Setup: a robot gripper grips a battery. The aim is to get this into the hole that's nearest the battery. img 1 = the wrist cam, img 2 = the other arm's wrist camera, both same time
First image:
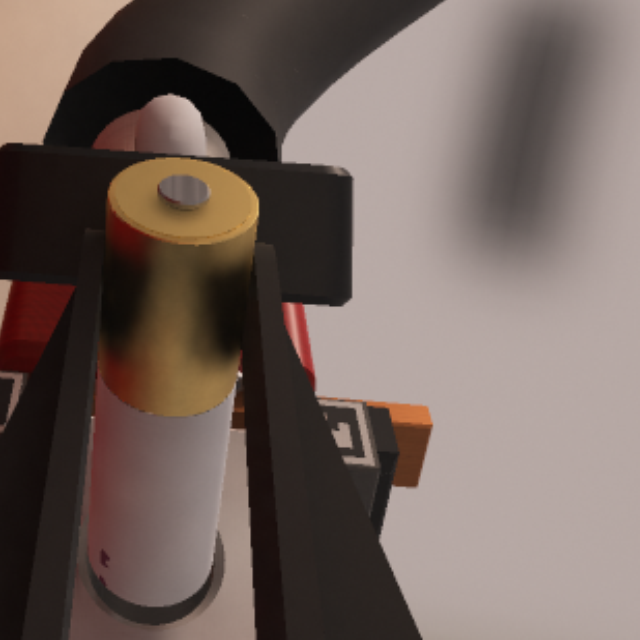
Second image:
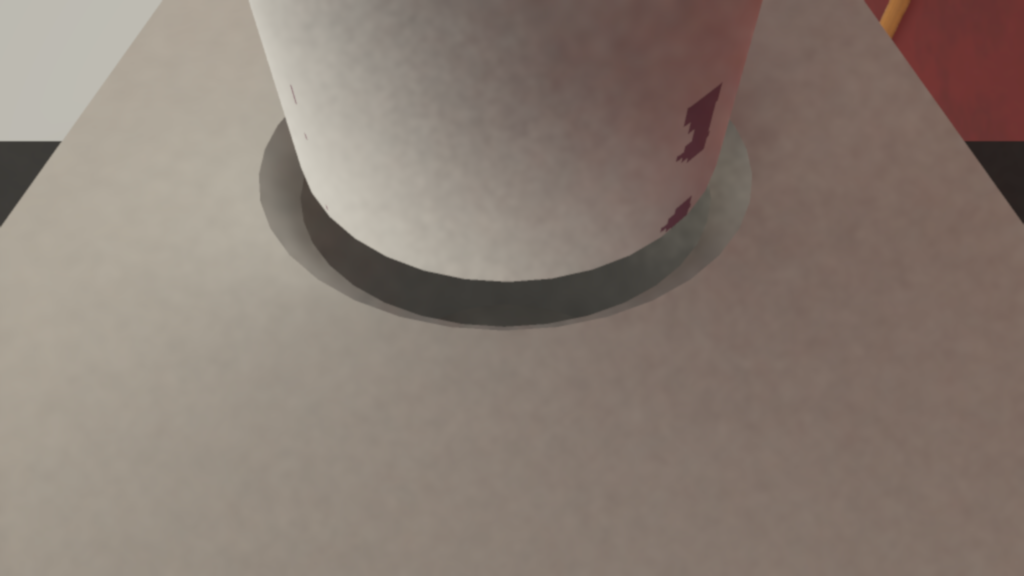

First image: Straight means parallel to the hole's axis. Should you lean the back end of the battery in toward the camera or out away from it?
toward

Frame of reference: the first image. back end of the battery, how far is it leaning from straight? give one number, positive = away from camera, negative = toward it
+7.3°
